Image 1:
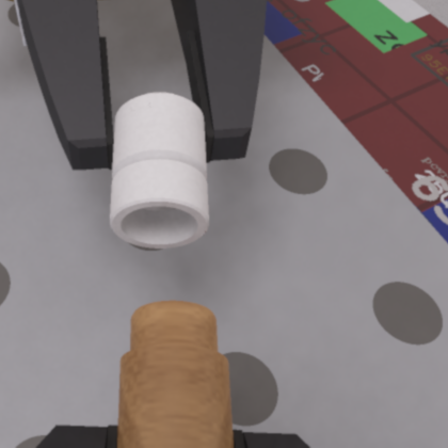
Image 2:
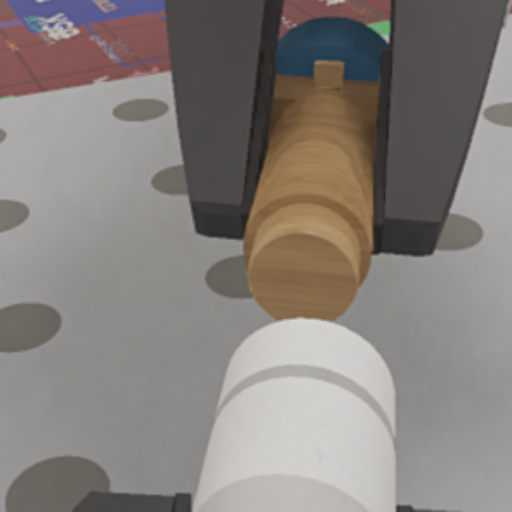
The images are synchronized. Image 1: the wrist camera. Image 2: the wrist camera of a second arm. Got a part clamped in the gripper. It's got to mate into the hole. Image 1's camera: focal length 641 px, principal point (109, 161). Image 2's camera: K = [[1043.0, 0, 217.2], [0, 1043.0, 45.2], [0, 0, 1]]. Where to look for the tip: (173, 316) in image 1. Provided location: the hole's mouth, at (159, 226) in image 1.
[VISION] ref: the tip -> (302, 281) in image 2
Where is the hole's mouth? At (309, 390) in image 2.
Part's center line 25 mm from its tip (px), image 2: (316, 188)
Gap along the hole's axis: 16.8 mm
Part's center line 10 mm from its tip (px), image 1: (174, 384)
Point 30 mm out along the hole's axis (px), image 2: (326, 246)
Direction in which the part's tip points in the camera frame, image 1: [0.05, -0.82, 0.58]
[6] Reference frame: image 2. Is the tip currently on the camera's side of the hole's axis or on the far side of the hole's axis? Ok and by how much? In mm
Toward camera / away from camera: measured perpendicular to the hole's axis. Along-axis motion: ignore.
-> 2.3 mm to the camera's side
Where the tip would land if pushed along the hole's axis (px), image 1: (172, 219)
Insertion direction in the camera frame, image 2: [-0.15, 0.29, -0.94]
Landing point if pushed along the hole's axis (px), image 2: (289, 367)
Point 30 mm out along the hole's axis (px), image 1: (158, 412)
